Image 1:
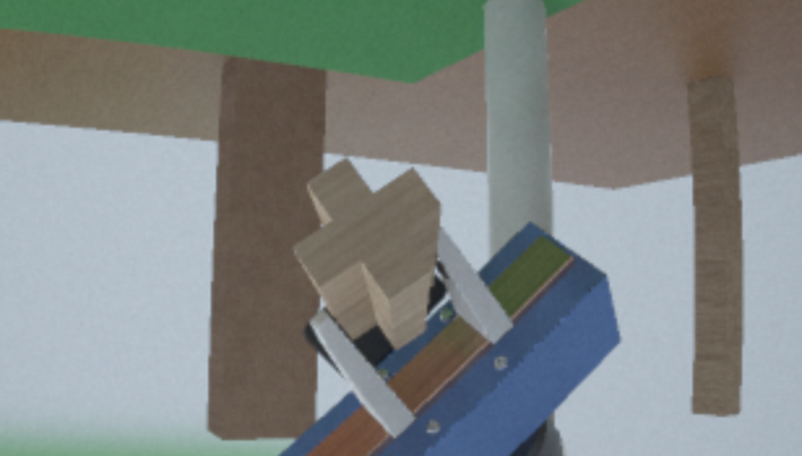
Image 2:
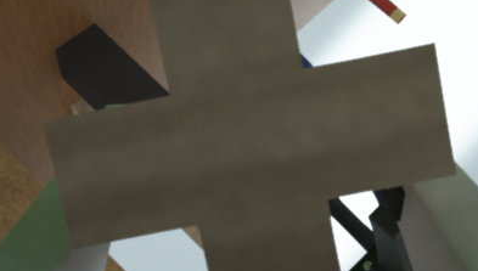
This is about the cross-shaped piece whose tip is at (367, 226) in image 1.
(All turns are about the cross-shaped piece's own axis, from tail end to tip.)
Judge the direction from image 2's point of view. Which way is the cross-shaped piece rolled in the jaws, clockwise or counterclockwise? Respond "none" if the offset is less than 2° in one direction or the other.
counterclockwise
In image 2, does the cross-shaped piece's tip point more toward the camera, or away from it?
away
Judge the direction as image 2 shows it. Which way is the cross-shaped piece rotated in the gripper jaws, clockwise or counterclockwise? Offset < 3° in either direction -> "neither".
counterclockwise
